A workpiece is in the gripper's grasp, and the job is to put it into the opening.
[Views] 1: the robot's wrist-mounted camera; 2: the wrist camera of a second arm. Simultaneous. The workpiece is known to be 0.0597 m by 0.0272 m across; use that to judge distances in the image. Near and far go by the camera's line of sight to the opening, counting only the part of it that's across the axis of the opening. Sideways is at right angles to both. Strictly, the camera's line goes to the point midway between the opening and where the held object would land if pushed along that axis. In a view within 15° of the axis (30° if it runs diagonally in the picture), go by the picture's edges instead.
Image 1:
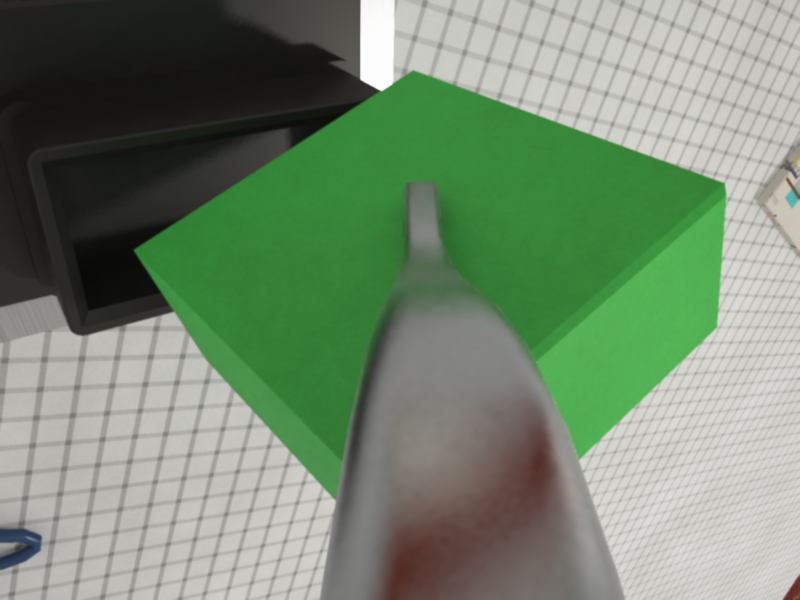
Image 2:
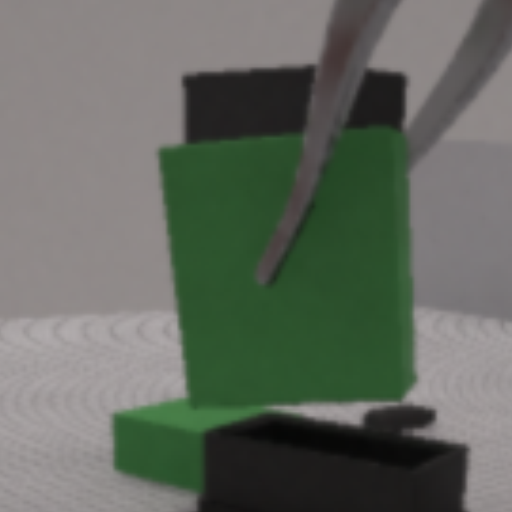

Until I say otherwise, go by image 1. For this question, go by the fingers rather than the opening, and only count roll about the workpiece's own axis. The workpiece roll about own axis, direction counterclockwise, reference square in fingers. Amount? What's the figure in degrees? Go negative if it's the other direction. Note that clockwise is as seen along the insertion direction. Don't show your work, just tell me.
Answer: +18
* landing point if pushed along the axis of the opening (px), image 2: [304, 434]
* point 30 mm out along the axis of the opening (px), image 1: [309, 283]
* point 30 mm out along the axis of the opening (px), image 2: [339, 329]
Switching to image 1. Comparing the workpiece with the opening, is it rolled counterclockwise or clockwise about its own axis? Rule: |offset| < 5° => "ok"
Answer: counterclockwise
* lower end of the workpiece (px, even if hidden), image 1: [306, 212]
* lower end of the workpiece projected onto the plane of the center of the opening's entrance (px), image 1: [283, 191]
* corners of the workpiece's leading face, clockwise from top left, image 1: [139, 248], [407, 75], [435, 184], [205, 350]
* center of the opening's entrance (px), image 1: [241, 212]
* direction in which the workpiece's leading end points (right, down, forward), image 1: [-0.61, -0.43, 0.66]
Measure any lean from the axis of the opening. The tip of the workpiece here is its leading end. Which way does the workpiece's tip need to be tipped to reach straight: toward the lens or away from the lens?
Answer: Away from the lens, by 4°.
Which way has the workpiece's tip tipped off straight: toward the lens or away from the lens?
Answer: Toward the lens, by 4°.
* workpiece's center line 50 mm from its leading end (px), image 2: [290, 205]
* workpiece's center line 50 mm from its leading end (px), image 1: [496, 338]
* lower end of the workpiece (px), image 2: [305, 397]
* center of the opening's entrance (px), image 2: [335, 438]
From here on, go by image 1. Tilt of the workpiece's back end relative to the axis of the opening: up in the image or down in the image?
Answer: up
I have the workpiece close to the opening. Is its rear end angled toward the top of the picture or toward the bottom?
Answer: Top
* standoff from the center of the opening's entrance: 10.6 mm
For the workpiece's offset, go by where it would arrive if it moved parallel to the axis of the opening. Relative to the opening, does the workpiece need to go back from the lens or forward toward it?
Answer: Forward toward the lens, 3.4 mm.
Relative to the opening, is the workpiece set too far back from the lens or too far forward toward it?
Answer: Too far back from the lens, 3.4 mm.
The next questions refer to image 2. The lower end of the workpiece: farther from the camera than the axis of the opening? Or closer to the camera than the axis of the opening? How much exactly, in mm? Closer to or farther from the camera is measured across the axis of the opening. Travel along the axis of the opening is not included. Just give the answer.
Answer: farther, 2.5 mm
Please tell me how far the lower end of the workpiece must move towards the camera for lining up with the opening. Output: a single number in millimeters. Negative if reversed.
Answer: +2.5
